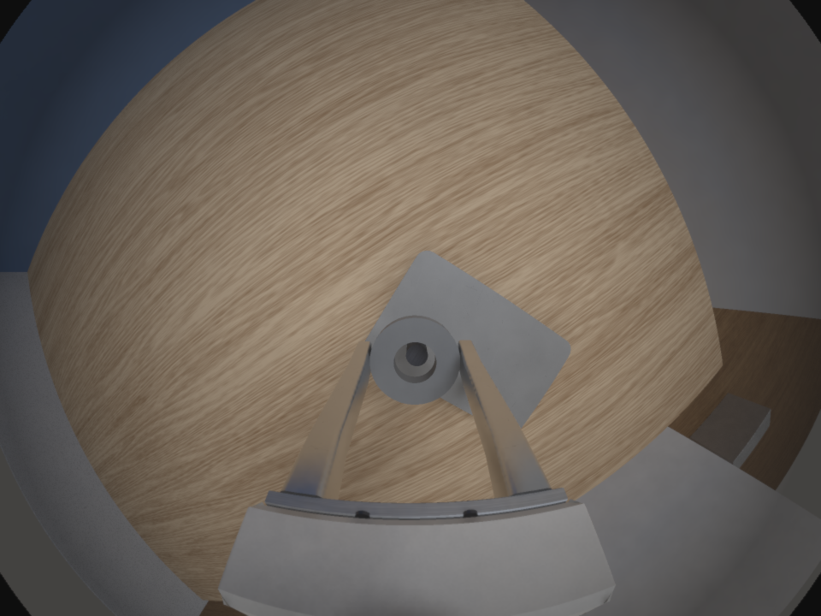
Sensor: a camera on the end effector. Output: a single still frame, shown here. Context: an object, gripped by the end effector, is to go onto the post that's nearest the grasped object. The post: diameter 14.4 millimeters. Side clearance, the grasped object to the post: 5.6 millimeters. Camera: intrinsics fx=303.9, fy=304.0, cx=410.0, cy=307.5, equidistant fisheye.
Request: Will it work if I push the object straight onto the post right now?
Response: Yes. It's lined up and straight, so guide it straight on.

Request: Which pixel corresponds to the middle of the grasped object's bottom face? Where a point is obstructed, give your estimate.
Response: (414, 357)

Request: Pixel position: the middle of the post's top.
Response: (416, 355)

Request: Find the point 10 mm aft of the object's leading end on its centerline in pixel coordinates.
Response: (415, 361)

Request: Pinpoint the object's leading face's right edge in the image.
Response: (457, 357)

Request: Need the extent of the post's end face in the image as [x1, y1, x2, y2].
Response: [406, 344, 427, 366]

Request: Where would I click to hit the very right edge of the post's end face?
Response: (427, 355)

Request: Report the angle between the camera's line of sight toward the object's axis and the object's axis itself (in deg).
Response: 15

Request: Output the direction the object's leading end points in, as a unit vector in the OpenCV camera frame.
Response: [0.01, -0.10, 1.00]

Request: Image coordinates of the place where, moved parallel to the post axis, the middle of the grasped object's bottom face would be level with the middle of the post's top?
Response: (414, 355)
